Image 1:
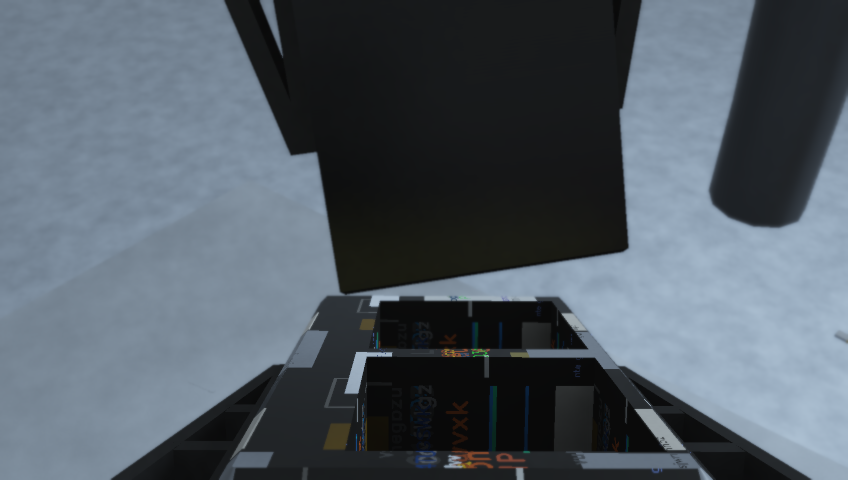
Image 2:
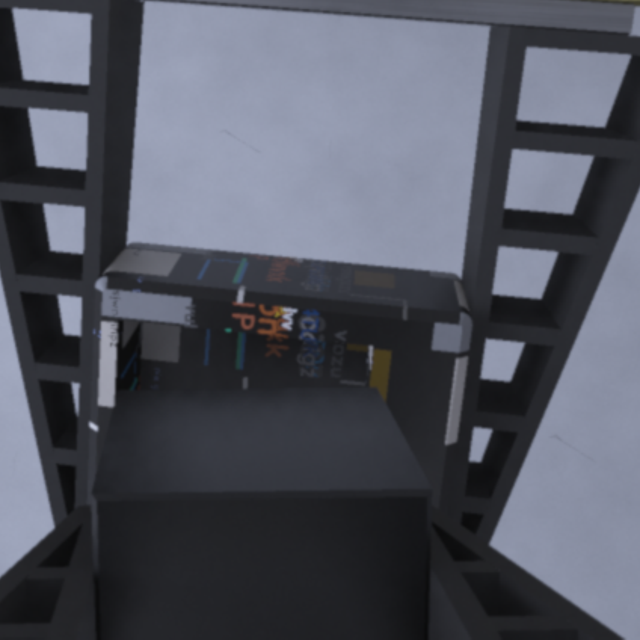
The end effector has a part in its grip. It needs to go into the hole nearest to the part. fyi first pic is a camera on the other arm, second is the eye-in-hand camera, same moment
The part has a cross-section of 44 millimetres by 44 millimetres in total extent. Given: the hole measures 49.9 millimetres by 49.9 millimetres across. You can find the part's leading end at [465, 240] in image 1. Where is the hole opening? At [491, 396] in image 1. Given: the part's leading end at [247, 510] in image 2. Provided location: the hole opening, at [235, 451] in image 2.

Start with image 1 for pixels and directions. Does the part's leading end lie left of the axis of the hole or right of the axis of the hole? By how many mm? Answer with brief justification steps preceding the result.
Leading end at [465, 240], hole at [491, 396]
Gap along the axis ≈ 29.7 mm
Pushed straight in, it lands at [463, 401]
Its miss has a component of 28.2 px left
Scale that way ≈ 5.43 px/mm
Offset = 28.2 / 5.43 = 5.2 mm
So: Left, 5.2 mm
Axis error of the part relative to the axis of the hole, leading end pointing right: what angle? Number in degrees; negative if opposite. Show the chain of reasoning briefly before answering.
Leading end at [465, 240]
30 mm back along its center line: [444, 68]
If it were straight, that would be at [467, 67]
The difference has a component of 22.4 px left
At about 5.89 px/mm, that's 22.4 / 5.89 = 3.8 mm
Its rear end leans asin(3.8 / 30) = 7° that way, so its leading end points right
So: 7
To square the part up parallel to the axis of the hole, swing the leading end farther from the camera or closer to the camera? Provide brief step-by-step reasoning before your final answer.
If it were straight, the part would be seen about 82° from end-on
It's seen about 75° from end-on
Its rear end leans 82 - 75 = 7° closer to the camera, so its leading end points farther from the camera
So: Closer
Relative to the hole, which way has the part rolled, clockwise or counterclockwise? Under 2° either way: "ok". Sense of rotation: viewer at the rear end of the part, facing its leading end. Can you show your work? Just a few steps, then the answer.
Across its leading end, its midline runs from [346, 258] to [582, 222]
Matched to the hole, that would run from [346, 255] to [584, 224]
So it's rolled about 5° counterclockwise
So: Counterclockwise
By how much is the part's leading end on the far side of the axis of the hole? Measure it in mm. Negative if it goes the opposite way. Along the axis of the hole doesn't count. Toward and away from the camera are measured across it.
-3.3
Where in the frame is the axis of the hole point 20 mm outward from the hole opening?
[493, 290]
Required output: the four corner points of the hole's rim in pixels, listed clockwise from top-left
[366, 356], [595, 357], [667, 451], [344, 450]
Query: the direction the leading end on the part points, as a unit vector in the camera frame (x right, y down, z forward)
[0.13, 0.96, 0.24]
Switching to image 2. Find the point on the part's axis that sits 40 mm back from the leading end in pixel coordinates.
[259, 617]
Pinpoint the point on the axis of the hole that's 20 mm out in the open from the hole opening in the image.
[222, 496]
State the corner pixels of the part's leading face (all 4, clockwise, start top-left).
[122, 393], [371, 390], [368, 622], [128, 625]
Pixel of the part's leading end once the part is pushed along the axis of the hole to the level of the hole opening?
[263, 440]
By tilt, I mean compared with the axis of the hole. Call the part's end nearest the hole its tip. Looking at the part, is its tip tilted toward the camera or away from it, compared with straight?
away
